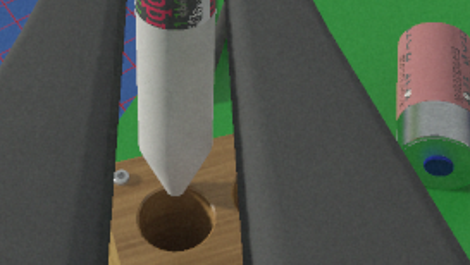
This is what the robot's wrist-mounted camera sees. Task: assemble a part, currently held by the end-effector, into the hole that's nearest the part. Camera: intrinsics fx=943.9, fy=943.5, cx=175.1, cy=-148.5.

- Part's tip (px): (175, 189)
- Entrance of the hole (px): (176, 216)
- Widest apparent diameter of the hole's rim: 76 px
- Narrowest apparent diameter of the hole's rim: 64 px
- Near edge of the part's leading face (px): (175, 196)
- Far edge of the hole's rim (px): (174, 185)
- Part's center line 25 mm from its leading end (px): (175, 111)
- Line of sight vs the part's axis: 43 degrees
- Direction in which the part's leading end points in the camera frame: [0.00, 0.89, 0.46]

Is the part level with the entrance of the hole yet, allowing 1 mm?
Yes
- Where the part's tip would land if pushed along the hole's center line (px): (175, 190)

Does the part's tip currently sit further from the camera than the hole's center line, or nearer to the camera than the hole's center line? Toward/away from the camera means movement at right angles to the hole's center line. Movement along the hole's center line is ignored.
Further

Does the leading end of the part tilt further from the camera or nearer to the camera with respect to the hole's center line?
Nearer

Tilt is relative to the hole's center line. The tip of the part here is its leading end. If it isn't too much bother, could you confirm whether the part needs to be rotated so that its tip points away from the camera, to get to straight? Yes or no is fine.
Yes

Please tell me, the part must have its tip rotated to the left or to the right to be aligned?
To the right.

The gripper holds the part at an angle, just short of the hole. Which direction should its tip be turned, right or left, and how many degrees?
Right, 2 degrees
